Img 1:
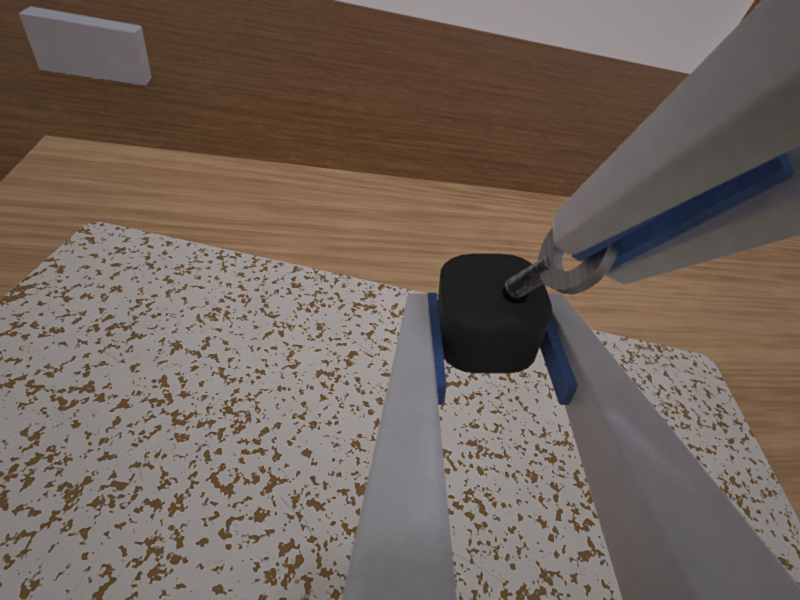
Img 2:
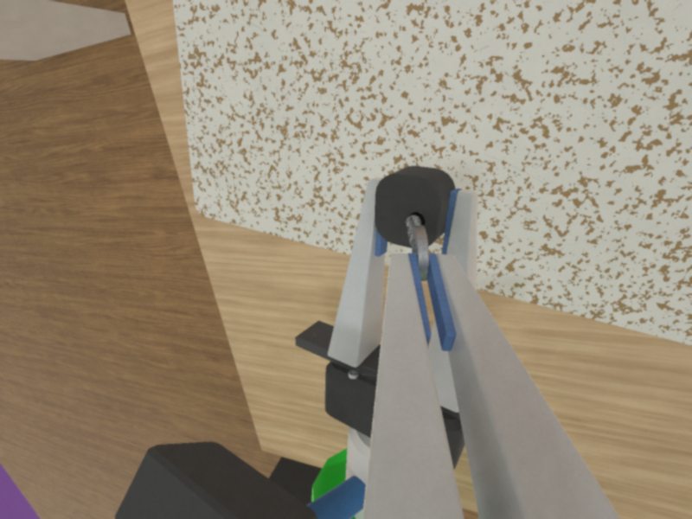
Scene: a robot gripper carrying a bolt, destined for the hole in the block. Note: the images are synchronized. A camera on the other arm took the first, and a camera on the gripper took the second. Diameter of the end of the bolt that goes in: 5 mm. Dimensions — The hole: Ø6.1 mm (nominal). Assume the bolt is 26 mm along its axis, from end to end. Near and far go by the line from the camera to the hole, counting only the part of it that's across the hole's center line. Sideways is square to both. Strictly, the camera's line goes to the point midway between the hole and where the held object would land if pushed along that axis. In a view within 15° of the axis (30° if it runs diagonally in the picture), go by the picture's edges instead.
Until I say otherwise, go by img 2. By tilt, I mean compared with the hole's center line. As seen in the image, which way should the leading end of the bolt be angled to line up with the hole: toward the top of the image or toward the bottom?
bottom
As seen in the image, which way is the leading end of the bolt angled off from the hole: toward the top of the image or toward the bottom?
top
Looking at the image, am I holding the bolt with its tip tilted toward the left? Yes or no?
Yes
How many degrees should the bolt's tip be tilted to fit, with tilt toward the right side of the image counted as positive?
30.3°
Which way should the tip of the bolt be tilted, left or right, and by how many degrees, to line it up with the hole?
Right, 30.3 degrees
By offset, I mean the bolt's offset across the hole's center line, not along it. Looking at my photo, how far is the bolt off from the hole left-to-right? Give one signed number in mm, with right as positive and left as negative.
-0.7 mm
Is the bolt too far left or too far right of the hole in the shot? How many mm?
Left, 0.7 mm
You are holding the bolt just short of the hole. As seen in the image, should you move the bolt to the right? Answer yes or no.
Yes
